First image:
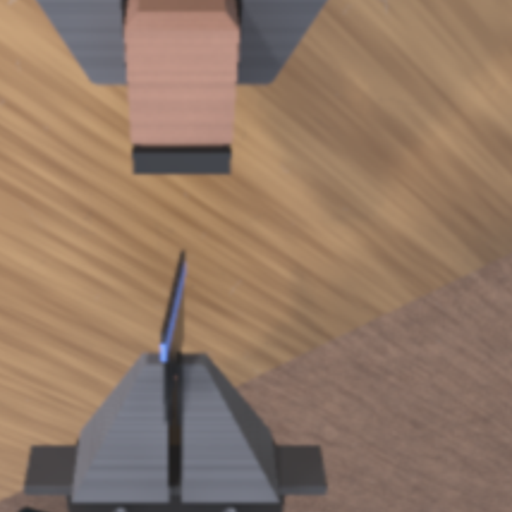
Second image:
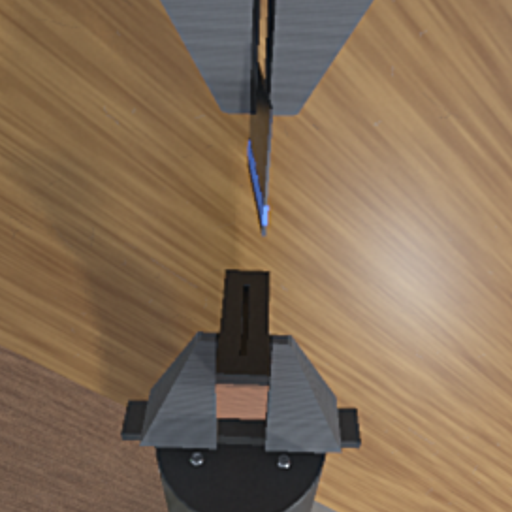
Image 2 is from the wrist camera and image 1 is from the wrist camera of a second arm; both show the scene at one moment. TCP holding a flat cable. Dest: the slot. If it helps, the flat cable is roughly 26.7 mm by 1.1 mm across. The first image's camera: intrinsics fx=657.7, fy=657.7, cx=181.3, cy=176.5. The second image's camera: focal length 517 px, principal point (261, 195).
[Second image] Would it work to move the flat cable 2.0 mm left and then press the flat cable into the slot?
No. Swing the flat cable's back end 2° farther from the camera, pivoting on its leading end. Turn it 10° clockwise, as seen from its back end. Then make that move, and slide it straight in.
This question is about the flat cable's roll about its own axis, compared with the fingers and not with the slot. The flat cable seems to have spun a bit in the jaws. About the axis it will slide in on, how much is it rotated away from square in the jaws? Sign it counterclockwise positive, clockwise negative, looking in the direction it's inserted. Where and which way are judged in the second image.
10°
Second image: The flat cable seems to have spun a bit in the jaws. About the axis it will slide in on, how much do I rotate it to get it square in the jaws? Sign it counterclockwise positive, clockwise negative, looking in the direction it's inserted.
-10°
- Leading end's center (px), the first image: (173, 288)
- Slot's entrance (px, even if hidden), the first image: (181, 106)
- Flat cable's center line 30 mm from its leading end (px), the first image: (174, 366)
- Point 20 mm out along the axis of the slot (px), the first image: (181, 186)
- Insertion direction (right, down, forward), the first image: [0.00, -0.77, -0.64]
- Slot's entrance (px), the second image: (245, 317)
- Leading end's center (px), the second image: (256, 198)
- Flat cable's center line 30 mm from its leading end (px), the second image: (260, 99)
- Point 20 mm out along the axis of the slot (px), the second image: (246, 277)
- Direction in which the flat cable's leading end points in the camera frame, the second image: [-0.04, 0.73, 0.68]
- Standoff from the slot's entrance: 52.0 mm
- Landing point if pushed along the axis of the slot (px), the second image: (251, 318)
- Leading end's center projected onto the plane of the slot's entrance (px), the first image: (171, 106)
